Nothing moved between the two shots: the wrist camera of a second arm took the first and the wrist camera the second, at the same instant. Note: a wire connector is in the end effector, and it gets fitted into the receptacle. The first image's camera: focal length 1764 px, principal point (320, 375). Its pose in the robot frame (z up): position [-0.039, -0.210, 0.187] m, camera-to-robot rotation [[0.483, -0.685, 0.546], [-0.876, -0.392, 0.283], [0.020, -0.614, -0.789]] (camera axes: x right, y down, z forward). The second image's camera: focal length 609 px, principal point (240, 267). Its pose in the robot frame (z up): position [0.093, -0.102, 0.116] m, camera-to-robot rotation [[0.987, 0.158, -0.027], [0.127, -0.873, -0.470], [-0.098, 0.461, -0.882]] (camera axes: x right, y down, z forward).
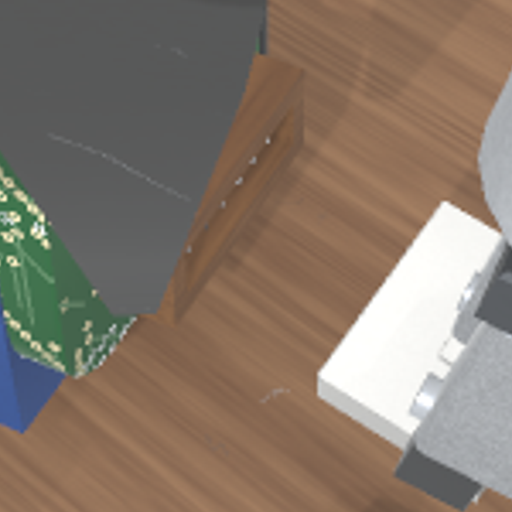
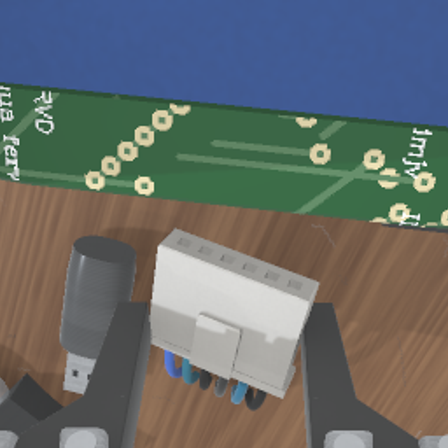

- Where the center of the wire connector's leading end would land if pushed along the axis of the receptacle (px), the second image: (248, 152)
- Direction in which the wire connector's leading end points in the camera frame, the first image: [-0.83, -0.52, 0.20]
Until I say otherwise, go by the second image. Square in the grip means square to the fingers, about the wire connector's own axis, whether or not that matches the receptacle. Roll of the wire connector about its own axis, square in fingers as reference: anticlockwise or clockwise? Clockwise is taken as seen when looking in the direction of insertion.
Anticlockwise
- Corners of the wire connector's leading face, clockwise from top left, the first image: (443, 199), (439, 223), (315, 394), (316, 374)
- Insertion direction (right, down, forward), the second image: [0.08, -0.88, -0.47]
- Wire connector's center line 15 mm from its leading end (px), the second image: (225, 325)
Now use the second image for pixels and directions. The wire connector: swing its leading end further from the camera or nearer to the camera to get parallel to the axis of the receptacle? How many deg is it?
9° further
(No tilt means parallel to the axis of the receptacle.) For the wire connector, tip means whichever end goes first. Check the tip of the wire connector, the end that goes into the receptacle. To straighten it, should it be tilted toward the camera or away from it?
Away from it
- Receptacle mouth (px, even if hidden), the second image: (256, 166)
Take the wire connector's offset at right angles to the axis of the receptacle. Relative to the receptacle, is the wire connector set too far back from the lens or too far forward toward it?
Too far back from the lens, 6.8 mm.
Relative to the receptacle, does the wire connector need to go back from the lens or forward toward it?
Forward toward the lens, 6.8 mm.
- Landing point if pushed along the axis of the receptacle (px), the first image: (236, 242)
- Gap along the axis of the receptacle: 20.0 mm
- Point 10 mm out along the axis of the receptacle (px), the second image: (250, 227)
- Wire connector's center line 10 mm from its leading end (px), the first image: (448, 338)
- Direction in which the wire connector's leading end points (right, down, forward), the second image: [0.17, -0.78, -0.60]
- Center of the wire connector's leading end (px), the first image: (379, 296)
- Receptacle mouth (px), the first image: (241, 196)
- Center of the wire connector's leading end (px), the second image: (239, 263)
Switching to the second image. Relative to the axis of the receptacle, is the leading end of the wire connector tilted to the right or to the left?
Right
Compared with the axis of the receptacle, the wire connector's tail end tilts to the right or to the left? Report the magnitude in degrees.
6° left
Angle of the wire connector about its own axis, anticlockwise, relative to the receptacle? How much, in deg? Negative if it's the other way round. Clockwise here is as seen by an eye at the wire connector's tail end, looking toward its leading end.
15
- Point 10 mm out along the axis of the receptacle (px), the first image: (314, 223)
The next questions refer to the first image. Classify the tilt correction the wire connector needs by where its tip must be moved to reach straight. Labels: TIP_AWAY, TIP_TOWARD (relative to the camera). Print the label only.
TIP_AWAY
